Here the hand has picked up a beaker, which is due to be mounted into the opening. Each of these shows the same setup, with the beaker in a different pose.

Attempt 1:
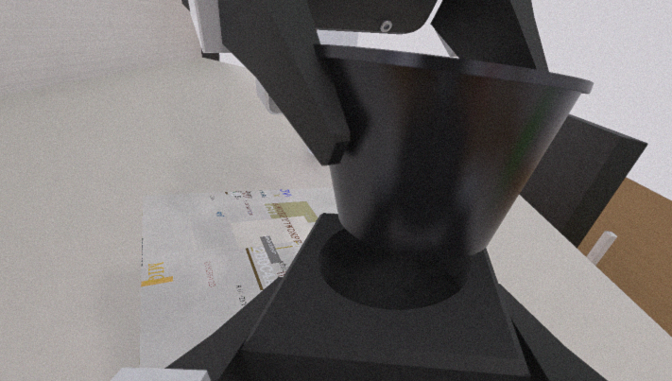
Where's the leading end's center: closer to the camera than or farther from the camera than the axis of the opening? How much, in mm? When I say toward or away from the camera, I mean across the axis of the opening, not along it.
Farther, 1.8 mm
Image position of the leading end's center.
[414, 217]
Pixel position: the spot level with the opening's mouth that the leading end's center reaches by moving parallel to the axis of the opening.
[411, 252]

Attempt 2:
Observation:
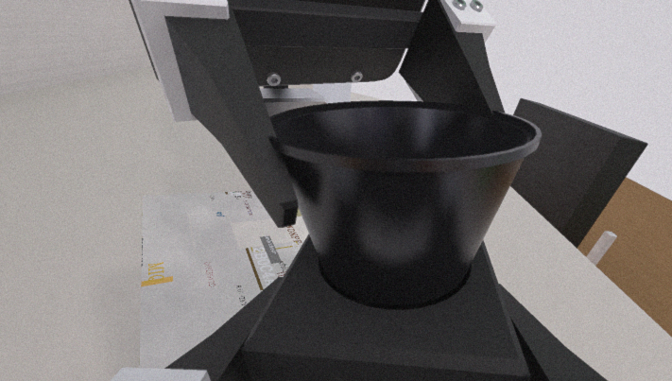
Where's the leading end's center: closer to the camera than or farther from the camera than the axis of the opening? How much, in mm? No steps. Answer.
0.0 mm
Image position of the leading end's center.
[394, 253]
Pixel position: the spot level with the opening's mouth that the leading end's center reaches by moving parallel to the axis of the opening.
[394, 254]

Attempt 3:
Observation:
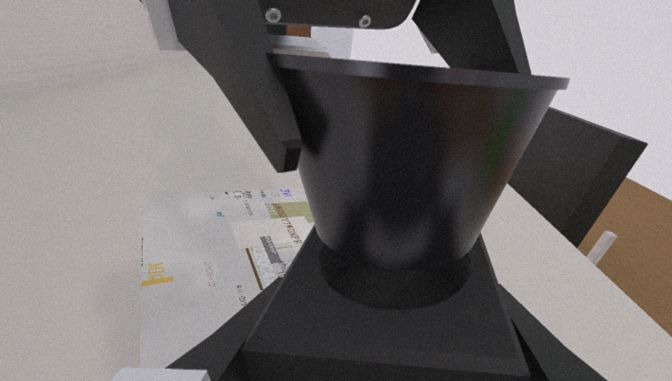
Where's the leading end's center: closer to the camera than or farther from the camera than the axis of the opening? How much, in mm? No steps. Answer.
Closer, 2.4 mm
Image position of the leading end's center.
[395, 222]
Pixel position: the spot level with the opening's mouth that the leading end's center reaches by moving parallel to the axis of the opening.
[394, 258]

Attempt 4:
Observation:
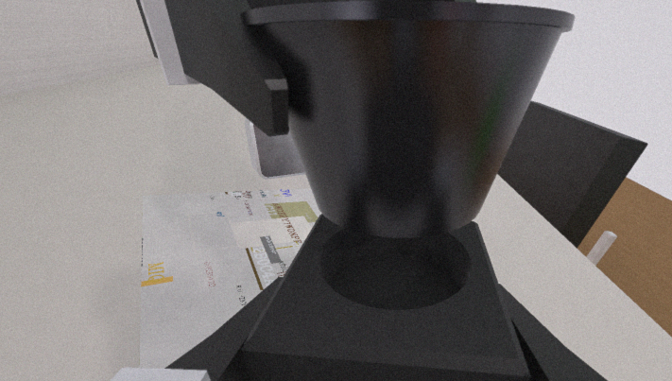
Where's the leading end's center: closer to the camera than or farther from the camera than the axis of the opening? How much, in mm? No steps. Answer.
Closer, 0.7 mm
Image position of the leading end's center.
[398, 195]
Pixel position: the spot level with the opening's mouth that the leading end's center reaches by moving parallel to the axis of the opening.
[395, 255]

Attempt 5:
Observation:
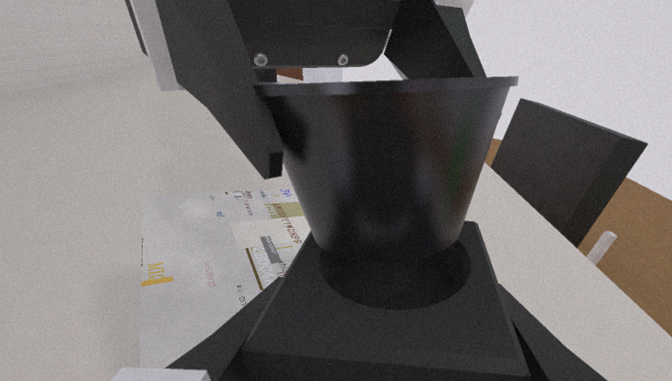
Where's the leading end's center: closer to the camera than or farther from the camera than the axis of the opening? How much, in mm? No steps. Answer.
Farther, 3.8 mm
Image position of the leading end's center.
[386, 224]
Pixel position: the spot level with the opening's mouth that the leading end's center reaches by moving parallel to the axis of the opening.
[386, 247]

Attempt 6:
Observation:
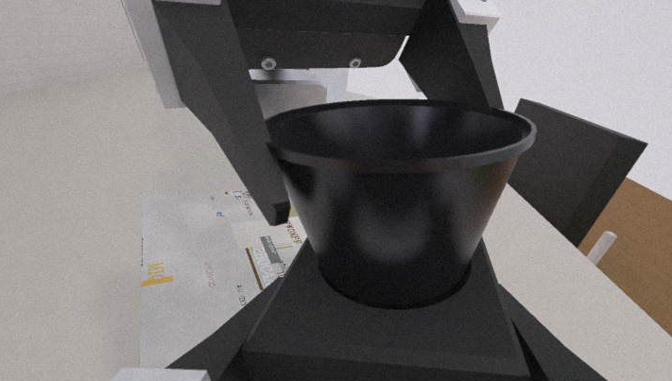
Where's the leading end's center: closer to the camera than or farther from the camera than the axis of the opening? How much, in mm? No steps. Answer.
Farther, 0.2 mm
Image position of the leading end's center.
[393, 252]
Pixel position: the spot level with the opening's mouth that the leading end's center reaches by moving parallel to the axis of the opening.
[393, 254]

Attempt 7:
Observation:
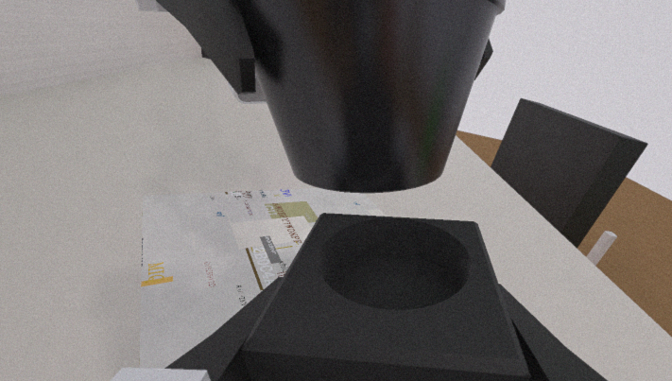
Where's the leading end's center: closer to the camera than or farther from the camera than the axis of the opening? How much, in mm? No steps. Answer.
Farther, 11.8 mm
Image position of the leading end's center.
[369, 165]
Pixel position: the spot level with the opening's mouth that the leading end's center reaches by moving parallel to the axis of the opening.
[369, 235]

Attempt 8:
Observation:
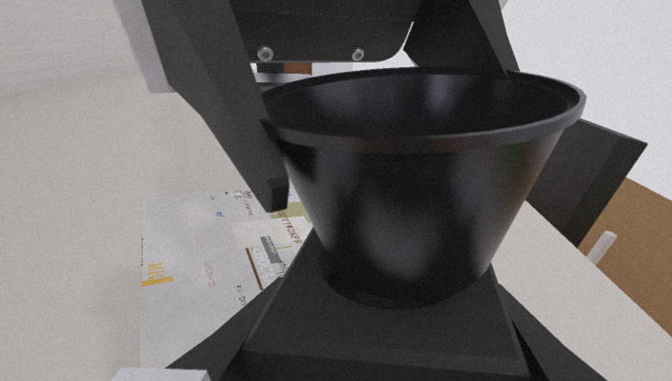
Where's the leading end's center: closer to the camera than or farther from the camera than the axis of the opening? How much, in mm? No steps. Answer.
Closer, 5.6 mm
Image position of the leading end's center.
[409, 240]
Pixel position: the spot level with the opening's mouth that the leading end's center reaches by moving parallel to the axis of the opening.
[407, 265]
